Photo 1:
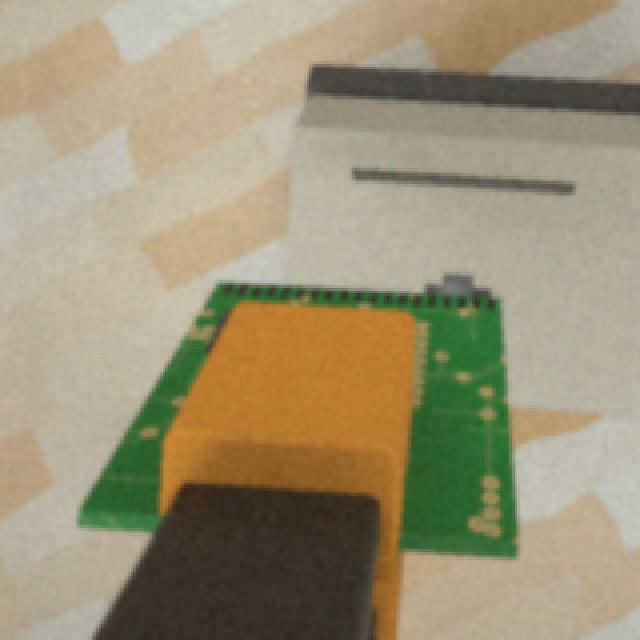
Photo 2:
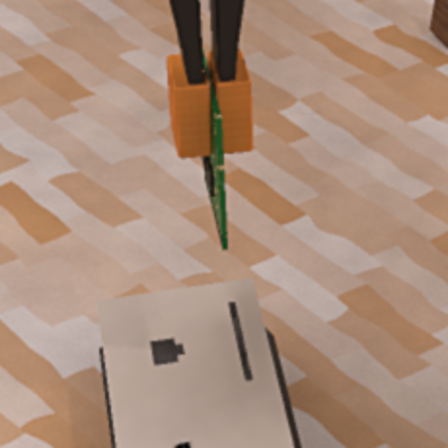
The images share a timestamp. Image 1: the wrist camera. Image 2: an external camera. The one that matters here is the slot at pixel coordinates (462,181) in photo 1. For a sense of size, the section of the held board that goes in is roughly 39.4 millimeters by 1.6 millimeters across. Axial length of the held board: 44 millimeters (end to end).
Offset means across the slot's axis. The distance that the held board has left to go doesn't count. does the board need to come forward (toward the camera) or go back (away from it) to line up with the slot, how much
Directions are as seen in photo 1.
forward, 3 mm
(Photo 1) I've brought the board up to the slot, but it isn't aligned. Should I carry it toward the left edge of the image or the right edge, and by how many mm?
The right edge, 14 mm
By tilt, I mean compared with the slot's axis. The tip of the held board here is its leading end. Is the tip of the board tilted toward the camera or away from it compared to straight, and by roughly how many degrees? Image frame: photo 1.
Away from the camera, 2.8°
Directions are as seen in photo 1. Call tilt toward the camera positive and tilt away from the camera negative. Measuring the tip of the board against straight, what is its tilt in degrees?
-2.8°
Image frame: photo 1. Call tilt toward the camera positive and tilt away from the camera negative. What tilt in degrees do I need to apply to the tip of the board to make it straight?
+2.8°
